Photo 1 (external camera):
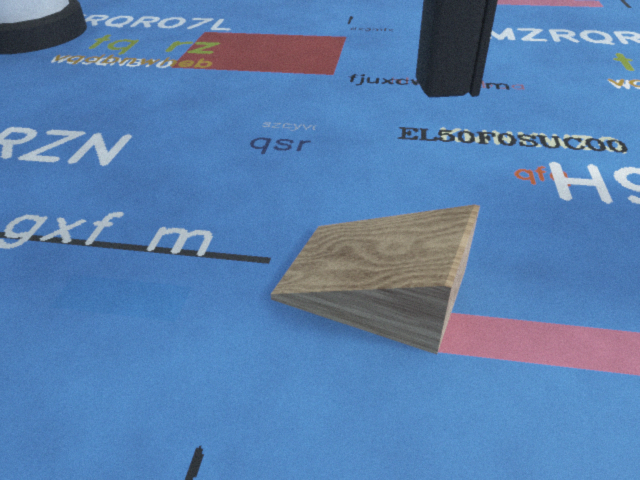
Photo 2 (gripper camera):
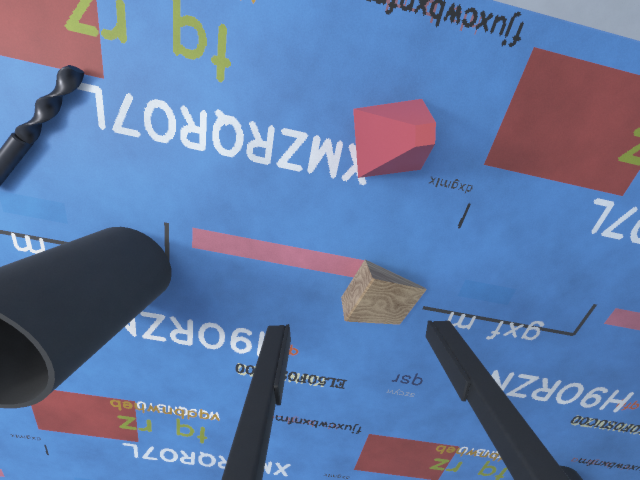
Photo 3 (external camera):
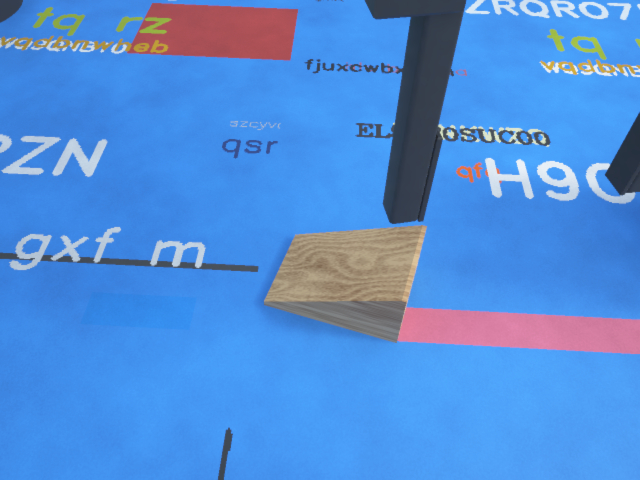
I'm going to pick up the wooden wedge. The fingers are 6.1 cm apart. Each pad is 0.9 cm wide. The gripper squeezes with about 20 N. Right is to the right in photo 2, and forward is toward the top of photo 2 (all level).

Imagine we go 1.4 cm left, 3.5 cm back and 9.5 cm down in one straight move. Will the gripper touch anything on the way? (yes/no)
yes
